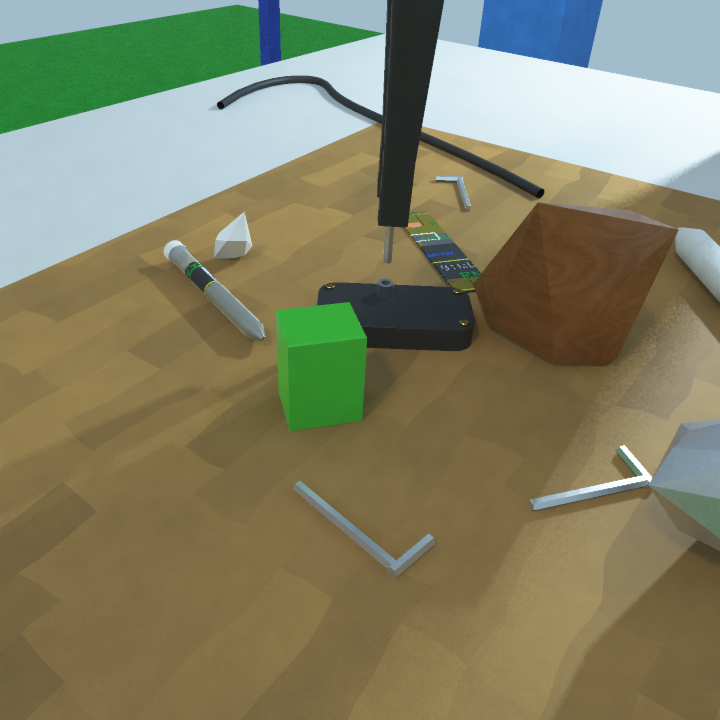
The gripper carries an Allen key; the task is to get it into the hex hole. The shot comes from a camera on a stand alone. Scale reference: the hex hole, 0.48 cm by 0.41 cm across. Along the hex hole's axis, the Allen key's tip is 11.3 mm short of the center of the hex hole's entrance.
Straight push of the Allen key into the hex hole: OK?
Yes. It's lined up and straight, so slide it straight in.
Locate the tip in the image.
[387, 261]
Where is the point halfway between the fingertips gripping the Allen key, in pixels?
[391, 207]
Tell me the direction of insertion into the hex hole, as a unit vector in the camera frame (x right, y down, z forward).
[-0.04, 0.80, 0.60]
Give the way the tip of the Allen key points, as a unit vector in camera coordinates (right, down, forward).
[-0.04, 0.80, 0.60]
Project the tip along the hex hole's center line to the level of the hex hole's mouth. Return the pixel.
[385, 282]
